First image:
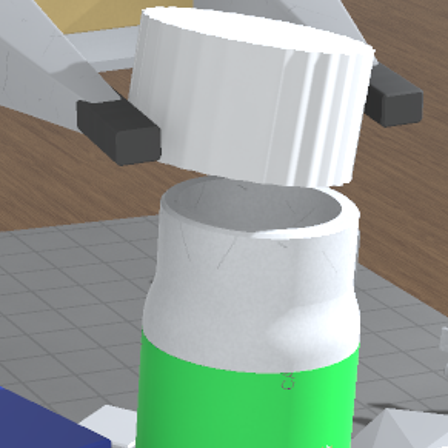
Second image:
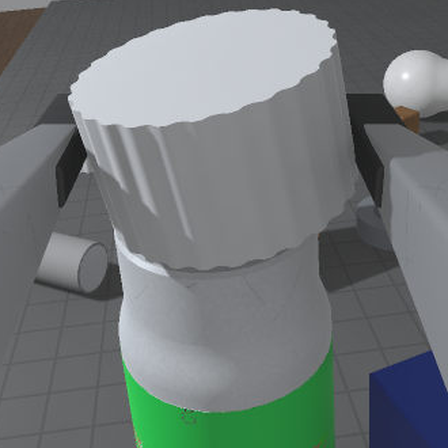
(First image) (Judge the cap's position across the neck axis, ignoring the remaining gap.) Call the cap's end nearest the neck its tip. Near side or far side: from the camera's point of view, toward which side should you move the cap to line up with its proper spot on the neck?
Near side
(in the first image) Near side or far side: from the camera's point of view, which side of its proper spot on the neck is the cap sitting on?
Far side
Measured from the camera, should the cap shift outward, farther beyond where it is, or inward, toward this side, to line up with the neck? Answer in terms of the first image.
Inward
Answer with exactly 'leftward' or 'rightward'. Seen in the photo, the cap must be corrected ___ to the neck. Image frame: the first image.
rightward
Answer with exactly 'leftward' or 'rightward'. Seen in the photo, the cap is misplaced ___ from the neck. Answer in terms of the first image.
leftward
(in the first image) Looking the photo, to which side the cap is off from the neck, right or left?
Left
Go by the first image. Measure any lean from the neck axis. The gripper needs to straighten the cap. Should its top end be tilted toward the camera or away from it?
toward
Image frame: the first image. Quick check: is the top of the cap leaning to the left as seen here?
No.
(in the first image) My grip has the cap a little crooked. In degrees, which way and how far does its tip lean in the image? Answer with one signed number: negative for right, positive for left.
5.6°
